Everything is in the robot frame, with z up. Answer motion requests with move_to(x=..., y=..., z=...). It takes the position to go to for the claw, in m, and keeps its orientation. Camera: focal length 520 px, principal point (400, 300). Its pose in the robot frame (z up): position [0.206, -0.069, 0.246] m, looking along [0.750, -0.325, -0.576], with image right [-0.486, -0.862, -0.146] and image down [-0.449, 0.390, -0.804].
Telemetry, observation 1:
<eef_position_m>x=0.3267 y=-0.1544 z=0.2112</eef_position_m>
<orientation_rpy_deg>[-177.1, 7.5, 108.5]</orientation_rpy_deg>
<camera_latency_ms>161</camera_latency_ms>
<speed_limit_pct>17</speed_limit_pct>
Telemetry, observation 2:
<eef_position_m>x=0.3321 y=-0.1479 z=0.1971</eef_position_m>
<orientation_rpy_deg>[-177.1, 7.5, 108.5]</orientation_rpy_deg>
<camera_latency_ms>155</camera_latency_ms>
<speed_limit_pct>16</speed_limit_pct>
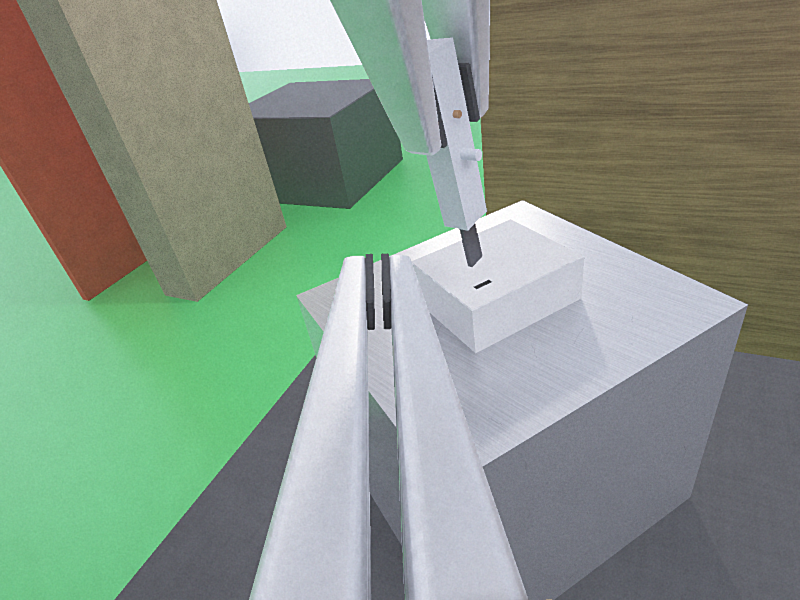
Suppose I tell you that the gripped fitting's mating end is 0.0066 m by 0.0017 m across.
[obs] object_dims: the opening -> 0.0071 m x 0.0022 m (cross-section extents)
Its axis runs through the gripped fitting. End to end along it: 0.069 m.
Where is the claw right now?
x=0.3321 y=-0.1479 z=0.1971
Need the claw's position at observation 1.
x=0.3267 y=-0.1544 z=0.2112
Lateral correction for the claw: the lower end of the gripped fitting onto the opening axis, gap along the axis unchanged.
move_to(x=0.3363, y=-0.1532, z=0.1971)
